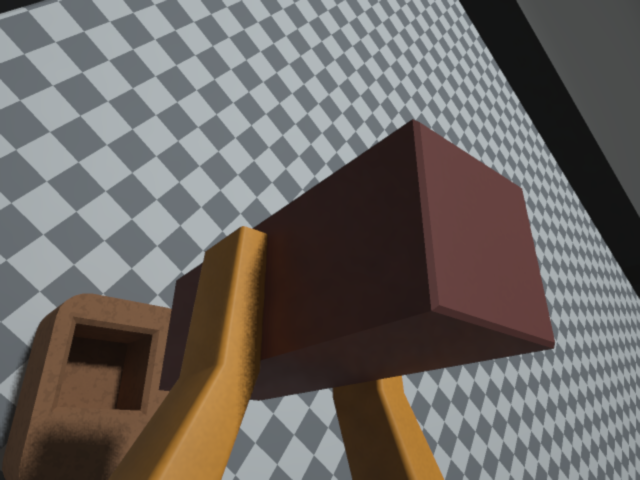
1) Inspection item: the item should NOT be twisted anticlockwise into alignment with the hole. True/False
False

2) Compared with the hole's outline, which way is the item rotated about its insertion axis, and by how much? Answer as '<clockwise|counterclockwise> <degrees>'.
clockwise 2

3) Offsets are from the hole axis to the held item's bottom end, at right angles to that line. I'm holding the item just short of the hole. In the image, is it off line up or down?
down

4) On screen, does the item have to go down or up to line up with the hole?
Up

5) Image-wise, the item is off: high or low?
Low

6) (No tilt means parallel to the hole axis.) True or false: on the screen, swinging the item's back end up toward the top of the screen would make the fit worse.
True

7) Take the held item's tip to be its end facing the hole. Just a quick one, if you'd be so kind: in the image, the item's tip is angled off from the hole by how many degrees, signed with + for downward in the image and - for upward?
+3°

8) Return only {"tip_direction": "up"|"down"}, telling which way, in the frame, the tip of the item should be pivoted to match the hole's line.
{"tip_direction": "up"}
